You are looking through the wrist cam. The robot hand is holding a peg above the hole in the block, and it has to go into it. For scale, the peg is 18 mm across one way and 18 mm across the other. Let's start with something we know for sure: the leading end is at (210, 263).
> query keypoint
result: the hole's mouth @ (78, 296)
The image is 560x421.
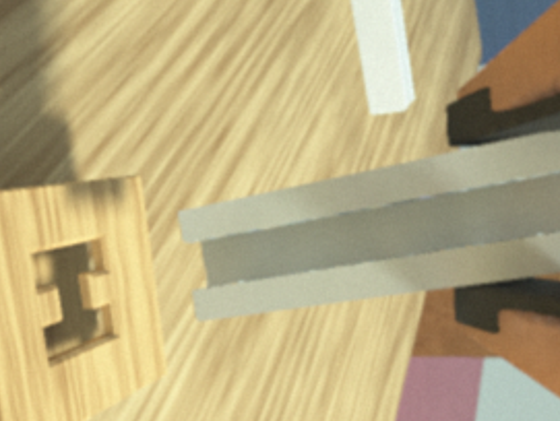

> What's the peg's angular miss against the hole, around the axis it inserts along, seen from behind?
6 degrees clockwise

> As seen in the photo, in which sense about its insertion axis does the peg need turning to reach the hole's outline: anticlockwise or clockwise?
anticlockwise

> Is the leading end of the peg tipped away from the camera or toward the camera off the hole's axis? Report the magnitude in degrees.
Away, 1°

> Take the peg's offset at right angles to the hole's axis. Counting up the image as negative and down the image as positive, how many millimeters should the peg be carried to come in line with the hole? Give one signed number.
+5.1 mm

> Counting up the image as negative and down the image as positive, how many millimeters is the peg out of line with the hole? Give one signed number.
-5.1 mm

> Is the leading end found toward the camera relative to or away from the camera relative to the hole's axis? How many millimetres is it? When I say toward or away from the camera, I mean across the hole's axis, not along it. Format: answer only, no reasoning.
Away, 3.5 mm

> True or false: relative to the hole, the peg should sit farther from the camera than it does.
False

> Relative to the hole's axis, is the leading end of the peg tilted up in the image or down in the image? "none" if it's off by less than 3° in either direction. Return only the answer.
Down

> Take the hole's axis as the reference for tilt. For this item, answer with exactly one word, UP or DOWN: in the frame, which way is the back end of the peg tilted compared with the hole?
UP
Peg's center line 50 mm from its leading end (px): (507, 211)
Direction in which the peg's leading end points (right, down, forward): [-0.89, 0.13, 0.43]
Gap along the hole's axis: 25.8 mm
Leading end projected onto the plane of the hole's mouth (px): (90, 268)
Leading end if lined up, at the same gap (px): (201, 293)
